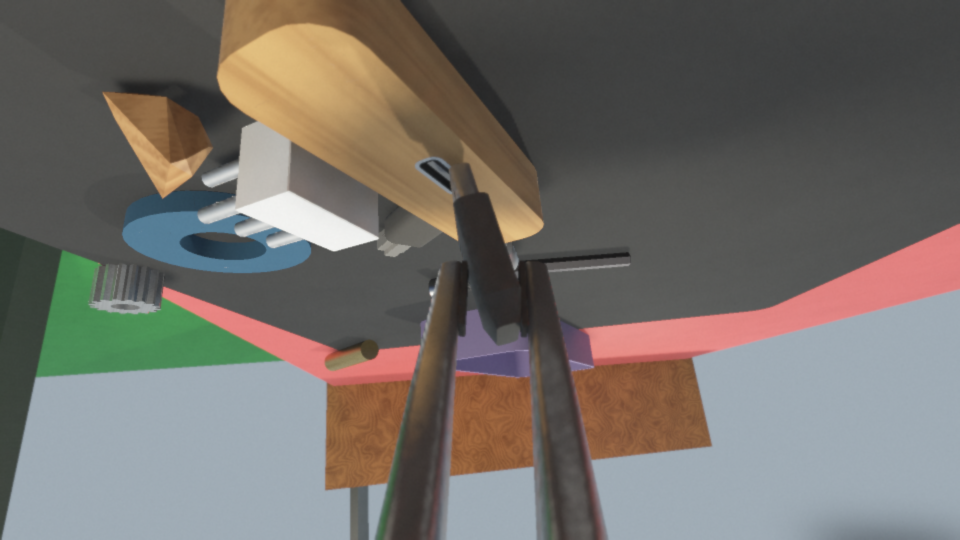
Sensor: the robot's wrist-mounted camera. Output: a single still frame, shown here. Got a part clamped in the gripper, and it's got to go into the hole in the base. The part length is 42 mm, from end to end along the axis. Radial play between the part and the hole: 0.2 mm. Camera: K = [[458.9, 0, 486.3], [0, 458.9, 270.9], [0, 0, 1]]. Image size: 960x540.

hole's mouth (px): (445, 177)
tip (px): (461, 185)
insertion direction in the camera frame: [-0.09, -0.95, 0.31]
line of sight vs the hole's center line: 60 degrees
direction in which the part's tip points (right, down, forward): [-0.27, -0.87, 0.40]
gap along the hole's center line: 4 mm
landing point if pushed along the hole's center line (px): (460, 173)

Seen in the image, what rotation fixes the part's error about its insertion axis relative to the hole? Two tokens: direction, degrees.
anticlockwise 27

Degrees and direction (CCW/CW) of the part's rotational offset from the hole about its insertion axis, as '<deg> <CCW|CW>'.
27 CW

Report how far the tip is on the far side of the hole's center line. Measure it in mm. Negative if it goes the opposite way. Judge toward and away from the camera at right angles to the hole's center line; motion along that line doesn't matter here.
-2

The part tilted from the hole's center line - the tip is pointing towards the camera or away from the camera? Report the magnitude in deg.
7 degrees away

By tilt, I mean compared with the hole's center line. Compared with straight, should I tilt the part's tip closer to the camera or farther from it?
Closer to the camera.

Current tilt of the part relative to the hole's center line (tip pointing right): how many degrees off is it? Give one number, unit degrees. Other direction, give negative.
-11

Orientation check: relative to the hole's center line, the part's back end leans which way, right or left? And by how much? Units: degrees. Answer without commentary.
11 degrees right
